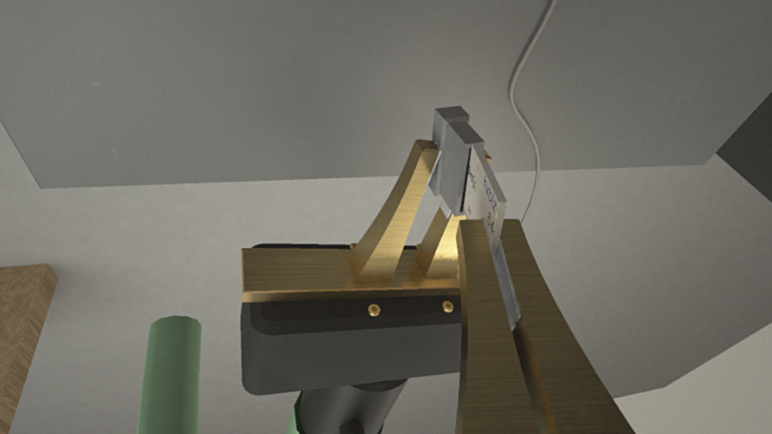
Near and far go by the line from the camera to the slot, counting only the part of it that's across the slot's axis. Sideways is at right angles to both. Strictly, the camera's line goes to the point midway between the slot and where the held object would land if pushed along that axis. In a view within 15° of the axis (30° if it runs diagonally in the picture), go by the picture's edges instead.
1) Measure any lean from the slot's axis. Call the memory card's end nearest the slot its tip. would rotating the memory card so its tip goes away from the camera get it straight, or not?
no

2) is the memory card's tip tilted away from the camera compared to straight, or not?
yes

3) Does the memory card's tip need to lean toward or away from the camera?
It needs to lean toward the camera.

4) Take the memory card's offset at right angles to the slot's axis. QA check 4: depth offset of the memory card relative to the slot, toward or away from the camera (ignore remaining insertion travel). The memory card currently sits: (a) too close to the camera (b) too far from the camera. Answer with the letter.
a

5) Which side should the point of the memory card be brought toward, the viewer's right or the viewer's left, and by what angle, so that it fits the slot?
The viewer's left, 9°

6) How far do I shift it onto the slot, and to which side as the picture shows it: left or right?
1.1 mm to the left

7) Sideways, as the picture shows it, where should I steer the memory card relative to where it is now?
Further left
